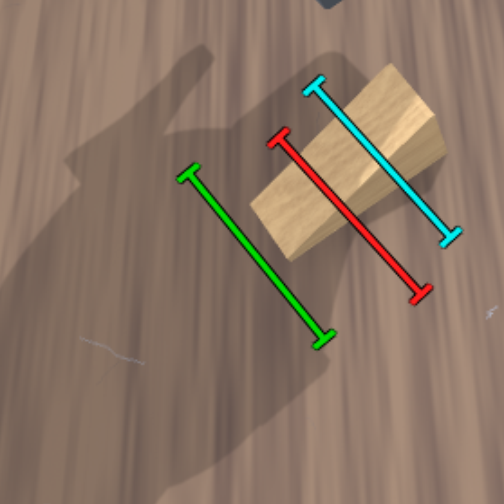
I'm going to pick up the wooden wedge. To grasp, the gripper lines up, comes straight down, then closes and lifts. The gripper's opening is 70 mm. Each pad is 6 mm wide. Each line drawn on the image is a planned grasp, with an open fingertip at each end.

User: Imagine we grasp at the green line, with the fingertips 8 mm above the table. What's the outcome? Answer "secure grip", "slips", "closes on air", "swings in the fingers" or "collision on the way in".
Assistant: closes on air
